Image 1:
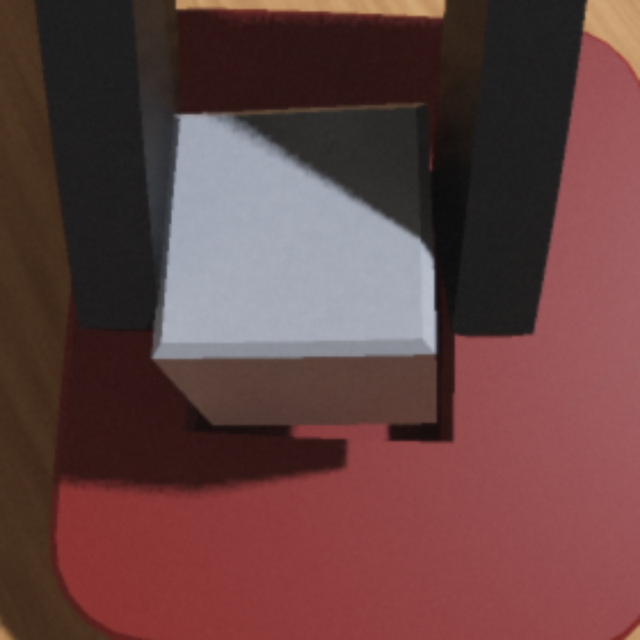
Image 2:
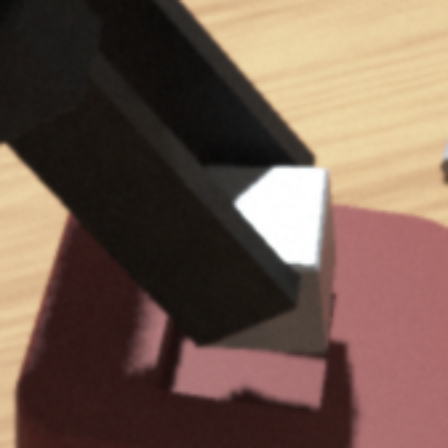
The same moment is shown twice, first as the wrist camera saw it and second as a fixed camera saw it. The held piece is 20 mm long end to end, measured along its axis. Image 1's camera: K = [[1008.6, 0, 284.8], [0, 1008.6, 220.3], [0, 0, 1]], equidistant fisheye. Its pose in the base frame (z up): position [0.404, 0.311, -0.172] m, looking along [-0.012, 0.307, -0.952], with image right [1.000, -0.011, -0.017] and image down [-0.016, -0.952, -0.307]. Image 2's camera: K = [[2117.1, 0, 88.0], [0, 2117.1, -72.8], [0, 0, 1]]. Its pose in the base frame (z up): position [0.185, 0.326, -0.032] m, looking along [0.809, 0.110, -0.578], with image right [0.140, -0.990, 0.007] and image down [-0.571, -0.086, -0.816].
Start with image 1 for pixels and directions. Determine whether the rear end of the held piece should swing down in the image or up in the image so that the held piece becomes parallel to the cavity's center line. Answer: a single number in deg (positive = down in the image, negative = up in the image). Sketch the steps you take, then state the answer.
Leading end at (326, 321)
20 mm back along its center line: (293, 221)
If it were straight, that would be at (333, 256)
The difference has a component of 36.4 px up in the image
At about 14.7 px/mm, that's 36.4 / 14.7 = 2.5 mm
Its rear end leans asin(2.5 / 20) = 7° that way, so its leading end points down in the image
So: 7
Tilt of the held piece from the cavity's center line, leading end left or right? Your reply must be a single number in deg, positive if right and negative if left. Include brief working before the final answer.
Leading end at (326, 321)
20 mm back along its center line: (293, 221)
If it were straight, that would be at (333, 256)
The difference has a component of 39.7 px left
At about 15.35 px/mm, that's 39.7 / 15.35 = 2.6 mm
Its rear end leans asin(2.6 / 20) = 7° that way, so its leading end points right
So: 7
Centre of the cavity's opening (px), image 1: (324, 306)
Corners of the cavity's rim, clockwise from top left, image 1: (202, 177), (455, 188), (453, 442), (184, 431)
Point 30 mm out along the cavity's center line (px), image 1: (334, 200)
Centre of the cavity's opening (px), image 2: (245, 339)
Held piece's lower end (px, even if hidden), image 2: (269, 303)
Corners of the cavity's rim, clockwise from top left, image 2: (177, 270), (336, 294), (318, 414), (150, 387)
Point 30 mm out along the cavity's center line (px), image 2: (256, 188)
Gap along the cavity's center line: 8.1 mm
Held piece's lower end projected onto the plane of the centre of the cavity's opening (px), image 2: (266, 342)
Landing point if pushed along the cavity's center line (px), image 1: (324, 340)
